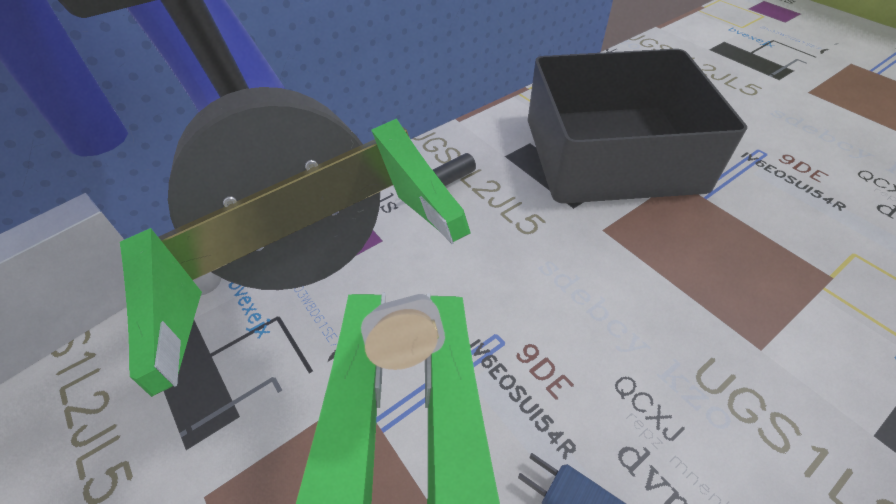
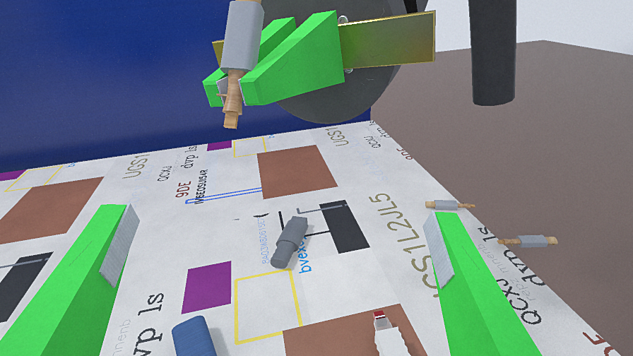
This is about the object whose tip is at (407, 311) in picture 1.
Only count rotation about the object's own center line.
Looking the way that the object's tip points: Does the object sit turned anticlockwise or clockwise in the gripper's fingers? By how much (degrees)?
16.4° anticlockwise
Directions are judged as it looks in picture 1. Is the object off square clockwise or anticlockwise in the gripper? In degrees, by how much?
16.4° anticlockwise
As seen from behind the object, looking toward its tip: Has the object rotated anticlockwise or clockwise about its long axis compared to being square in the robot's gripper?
Anticlockwise
